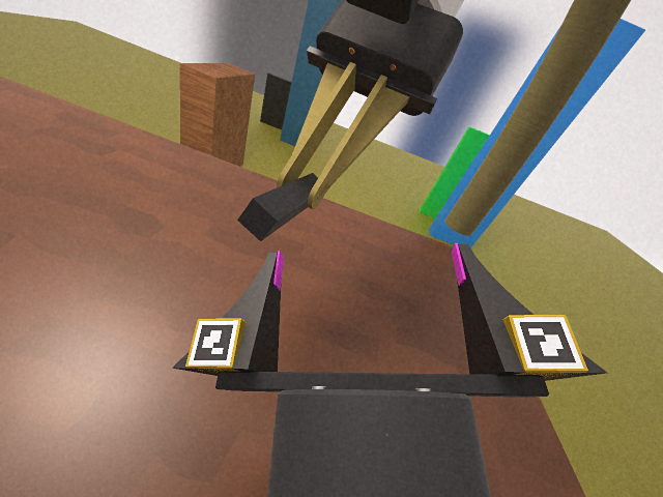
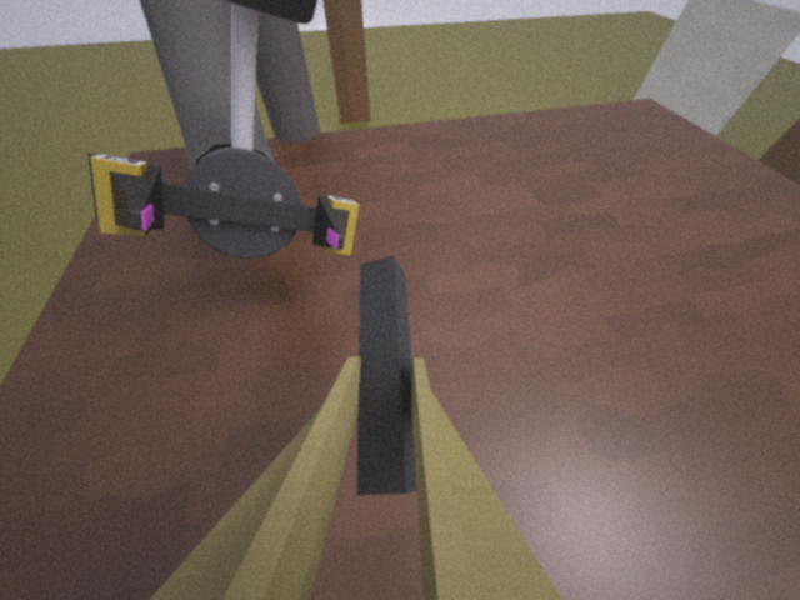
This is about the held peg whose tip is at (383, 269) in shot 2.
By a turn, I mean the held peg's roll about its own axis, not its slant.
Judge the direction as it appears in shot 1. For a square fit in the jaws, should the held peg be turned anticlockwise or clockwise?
anticlockwise
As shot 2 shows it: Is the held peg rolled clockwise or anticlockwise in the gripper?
anticlockwise
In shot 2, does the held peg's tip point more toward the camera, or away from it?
away
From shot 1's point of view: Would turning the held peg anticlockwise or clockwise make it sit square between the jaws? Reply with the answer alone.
anticlockwise
